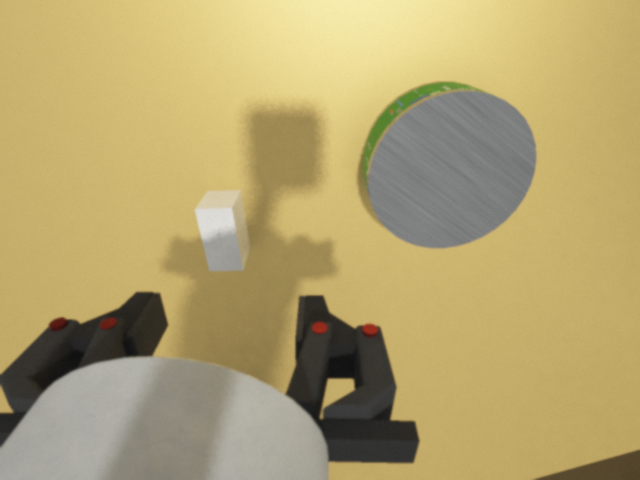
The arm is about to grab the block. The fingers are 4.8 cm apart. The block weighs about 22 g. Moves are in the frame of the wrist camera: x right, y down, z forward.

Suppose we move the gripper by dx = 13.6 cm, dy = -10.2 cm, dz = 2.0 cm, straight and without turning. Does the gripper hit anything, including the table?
No
